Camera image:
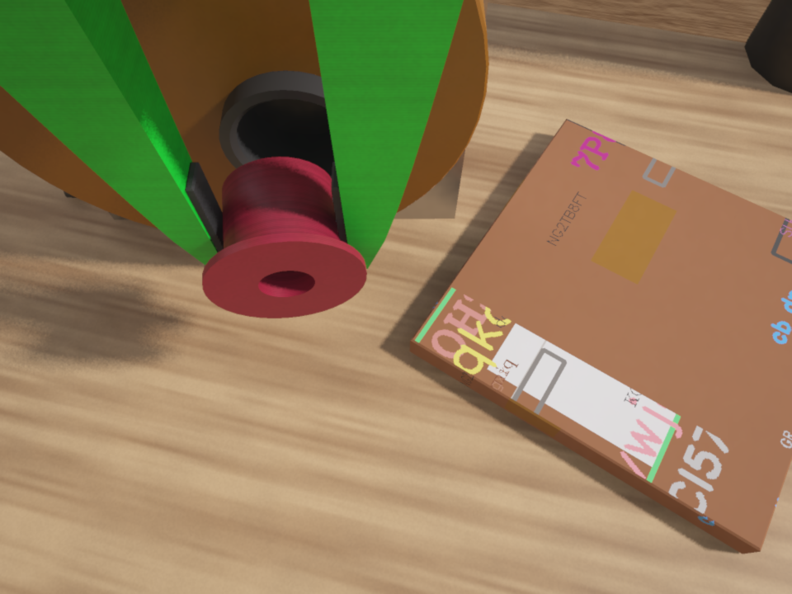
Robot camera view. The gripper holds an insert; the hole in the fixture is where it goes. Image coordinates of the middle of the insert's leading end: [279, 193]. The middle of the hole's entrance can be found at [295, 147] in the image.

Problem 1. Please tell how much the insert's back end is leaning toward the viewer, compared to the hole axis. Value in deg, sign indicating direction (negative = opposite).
0.1
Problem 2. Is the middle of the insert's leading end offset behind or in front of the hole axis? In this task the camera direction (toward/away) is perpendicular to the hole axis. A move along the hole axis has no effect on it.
behind
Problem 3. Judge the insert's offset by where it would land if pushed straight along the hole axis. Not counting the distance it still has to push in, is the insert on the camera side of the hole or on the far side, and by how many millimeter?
On the far side, 3 mm.
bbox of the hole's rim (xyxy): [236, 104, 354, 184]
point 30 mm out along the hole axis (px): [285, 251]
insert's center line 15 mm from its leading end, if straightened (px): [273, 246]
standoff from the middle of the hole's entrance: 12 mm
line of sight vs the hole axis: 48.7°
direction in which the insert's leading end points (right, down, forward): [-0.16, -0.89, 0.43]
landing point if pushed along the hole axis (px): [283, 155]
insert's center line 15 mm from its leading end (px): [283, 246]
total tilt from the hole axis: 8.9°
